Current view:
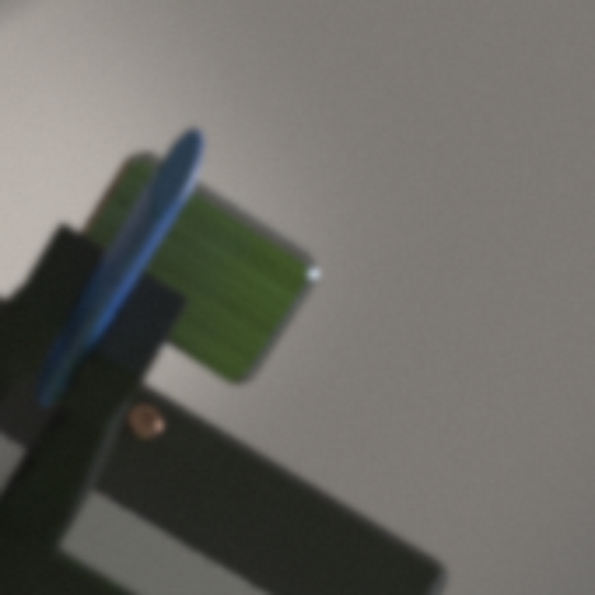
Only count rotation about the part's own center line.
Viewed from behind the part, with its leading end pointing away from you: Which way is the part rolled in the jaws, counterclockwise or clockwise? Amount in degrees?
6 degrees clockwise
